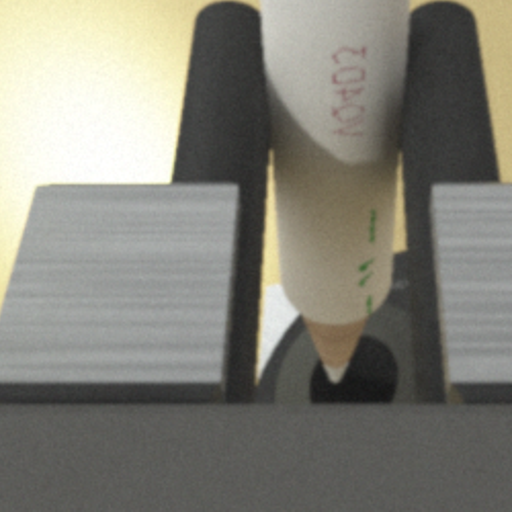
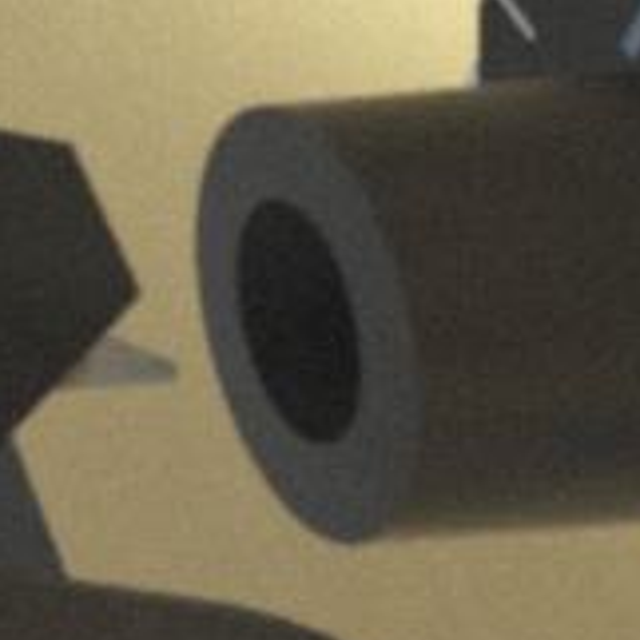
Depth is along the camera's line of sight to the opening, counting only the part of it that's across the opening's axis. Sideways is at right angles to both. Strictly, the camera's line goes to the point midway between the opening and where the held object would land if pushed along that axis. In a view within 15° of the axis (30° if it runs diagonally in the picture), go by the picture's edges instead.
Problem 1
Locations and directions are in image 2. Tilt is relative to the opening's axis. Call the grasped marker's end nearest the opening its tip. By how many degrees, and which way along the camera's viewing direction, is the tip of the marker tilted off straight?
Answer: 18° away from the camera
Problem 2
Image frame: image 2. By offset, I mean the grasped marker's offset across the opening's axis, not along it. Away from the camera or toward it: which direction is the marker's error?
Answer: Toward the camera.
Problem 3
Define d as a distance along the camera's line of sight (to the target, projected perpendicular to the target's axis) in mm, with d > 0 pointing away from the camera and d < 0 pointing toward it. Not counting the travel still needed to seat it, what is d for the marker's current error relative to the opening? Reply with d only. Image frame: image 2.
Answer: -3
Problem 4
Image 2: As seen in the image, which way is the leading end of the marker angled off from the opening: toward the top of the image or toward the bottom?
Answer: bottom
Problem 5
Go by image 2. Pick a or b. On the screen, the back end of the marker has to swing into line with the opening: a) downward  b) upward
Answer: a
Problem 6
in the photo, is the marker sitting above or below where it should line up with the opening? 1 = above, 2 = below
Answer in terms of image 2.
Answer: 2
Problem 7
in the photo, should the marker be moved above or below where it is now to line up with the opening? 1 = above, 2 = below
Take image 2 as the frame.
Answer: 1
